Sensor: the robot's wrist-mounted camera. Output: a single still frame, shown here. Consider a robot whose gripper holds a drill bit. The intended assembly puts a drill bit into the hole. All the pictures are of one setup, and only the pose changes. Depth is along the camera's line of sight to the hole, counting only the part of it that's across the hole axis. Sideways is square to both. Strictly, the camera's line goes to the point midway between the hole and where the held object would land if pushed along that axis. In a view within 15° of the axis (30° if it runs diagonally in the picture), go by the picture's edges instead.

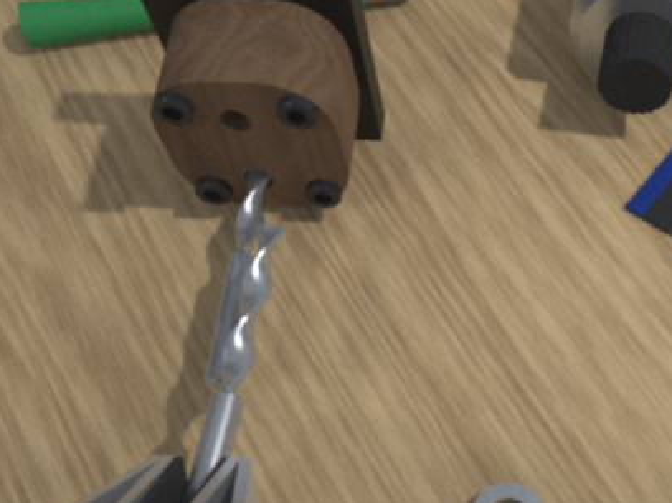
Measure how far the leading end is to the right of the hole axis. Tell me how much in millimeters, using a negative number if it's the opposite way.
8.9

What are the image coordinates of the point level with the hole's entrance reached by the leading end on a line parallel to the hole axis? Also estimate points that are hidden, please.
[286, 146]

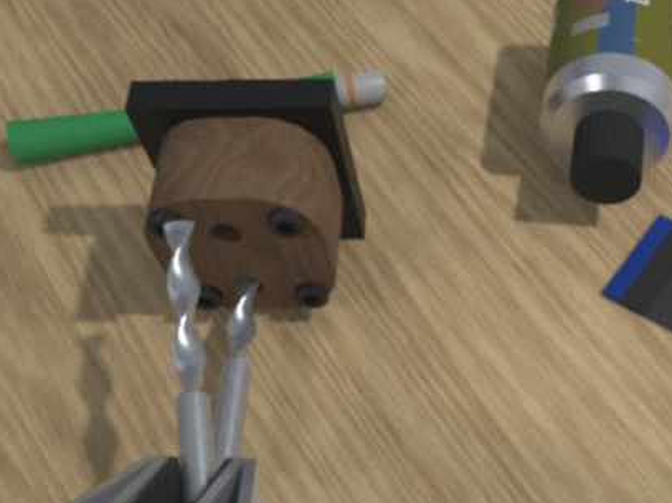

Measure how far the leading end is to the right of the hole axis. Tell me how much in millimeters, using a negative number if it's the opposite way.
-7.6

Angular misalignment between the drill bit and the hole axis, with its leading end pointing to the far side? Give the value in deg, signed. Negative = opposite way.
-1

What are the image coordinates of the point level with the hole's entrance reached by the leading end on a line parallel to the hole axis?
[183, 198]

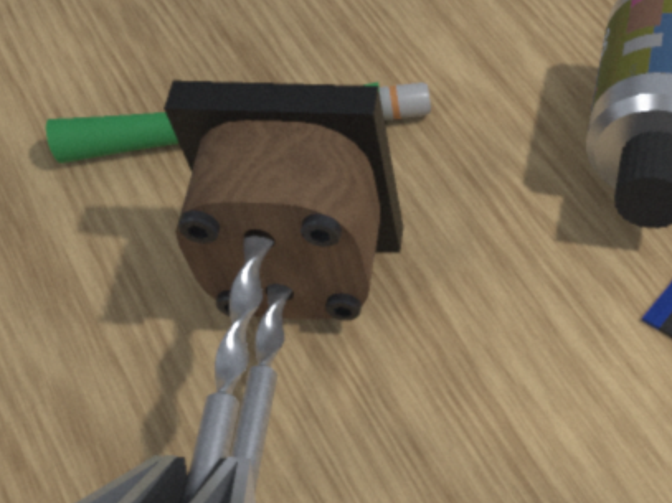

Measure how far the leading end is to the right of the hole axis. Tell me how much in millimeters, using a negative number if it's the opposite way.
0.0

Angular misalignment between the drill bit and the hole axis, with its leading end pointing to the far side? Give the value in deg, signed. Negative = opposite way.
0

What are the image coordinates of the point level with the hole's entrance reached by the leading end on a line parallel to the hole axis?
[259, 239]

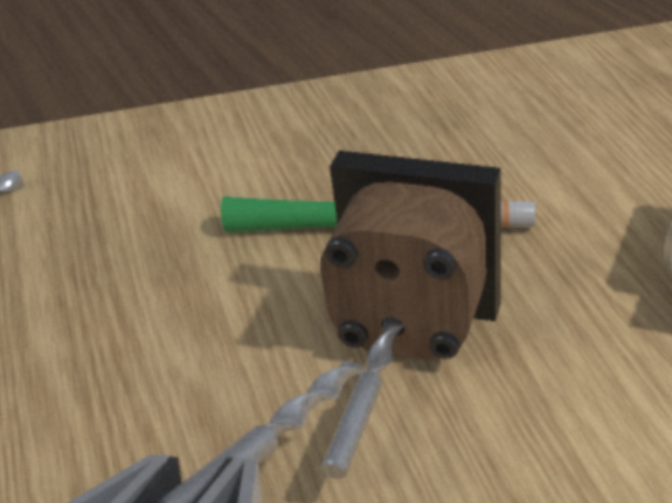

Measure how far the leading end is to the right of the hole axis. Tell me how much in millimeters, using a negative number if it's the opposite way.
1.6

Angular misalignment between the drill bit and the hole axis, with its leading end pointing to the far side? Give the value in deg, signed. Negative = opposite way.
14

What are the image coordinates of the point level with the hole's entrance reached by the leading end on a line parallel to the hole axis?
[389, 284]

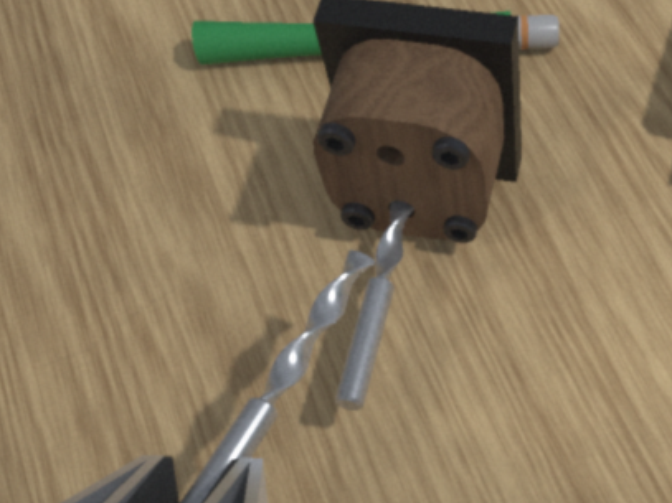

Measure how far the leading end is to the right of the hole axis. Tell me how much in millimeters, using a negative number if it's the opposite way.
0.0

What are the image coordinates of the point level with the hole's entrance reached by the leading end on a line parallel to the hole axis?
[390, 156]

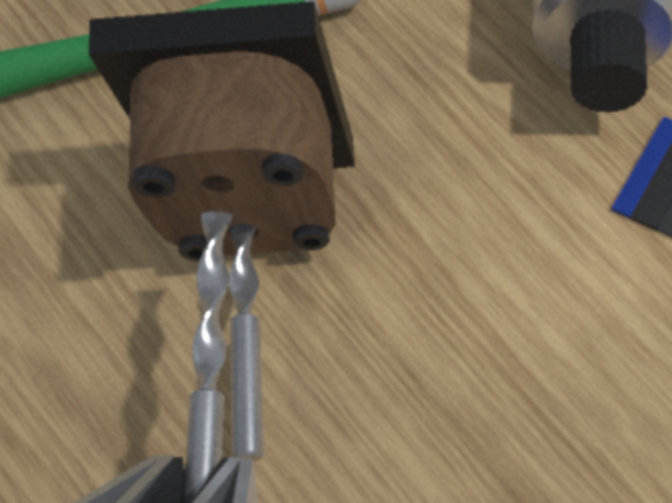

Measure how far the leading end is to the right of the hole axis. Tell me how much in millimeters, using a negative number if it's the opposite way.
-0.2

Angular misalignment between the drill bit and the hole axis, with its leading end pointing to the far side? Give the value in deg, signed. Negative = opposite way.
0

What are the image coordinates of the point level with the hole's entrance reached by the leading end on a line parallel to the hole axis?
[216, 188]

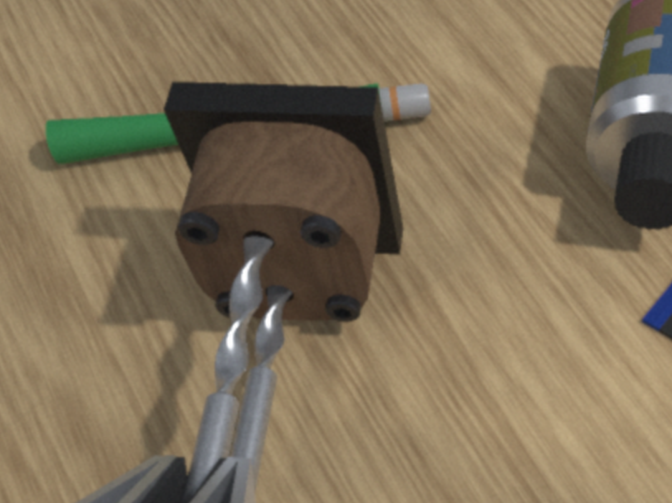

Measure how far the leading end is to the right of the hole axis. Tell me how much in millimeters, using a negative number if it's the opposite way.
0.0

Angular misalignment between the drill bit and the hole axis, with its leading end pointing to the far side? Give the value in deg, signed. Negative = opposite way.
0

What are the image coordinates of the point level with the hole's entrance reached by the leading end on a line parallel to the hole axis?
[258, 240]

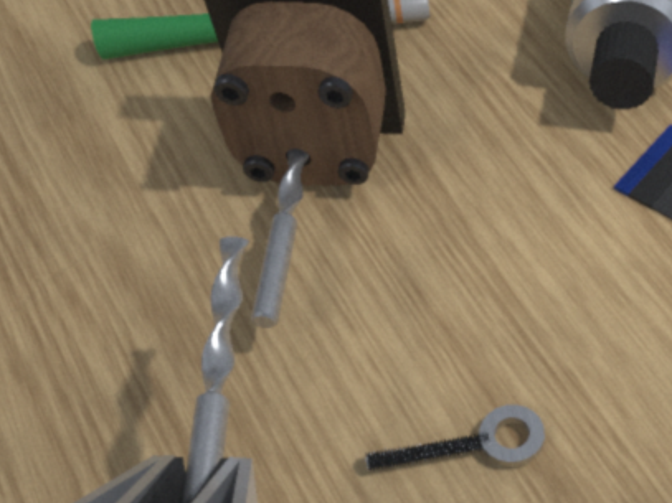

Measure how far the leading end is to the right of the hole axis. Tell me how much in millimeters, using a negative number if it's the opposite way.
-2.6

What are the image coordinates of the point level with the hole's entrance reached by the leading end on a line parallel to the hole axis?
[275, 70]
